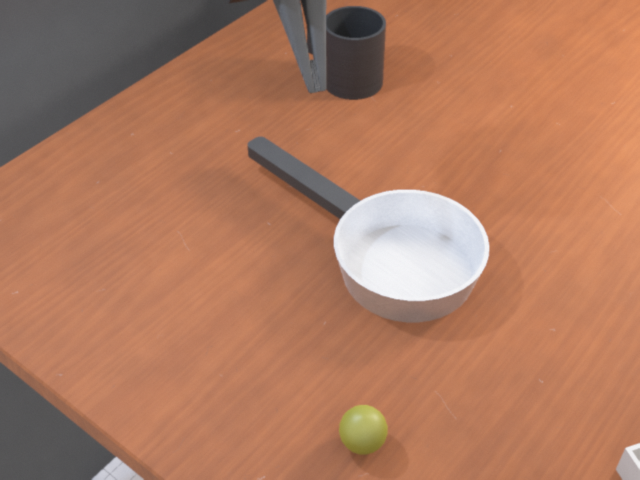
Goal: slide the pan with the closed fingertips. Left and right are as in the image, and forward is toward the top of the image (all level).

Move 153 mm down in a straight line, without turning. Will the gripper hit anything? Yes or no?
Yes
